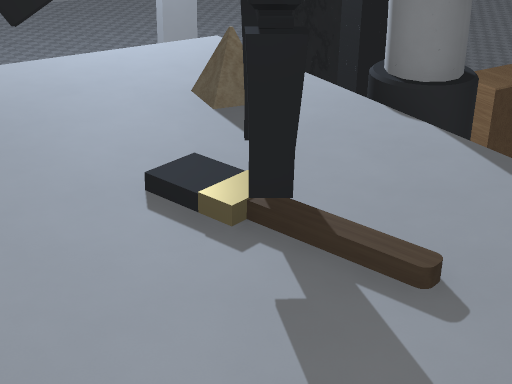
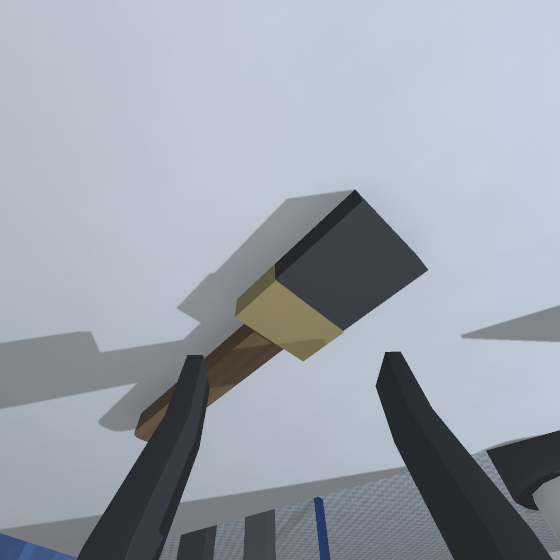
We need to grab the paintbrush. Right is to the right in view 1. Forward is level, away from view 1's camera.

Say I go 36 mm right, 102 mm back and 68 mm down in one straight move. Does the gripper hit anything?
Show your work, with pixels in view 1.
Path of the gripper's tip: [266, 164] to [339, 374]
Height above the table: 26 mm to -41 mm
After 27 mm, a finger hits the paintbrush at [256, 174].
Answer: Yes.
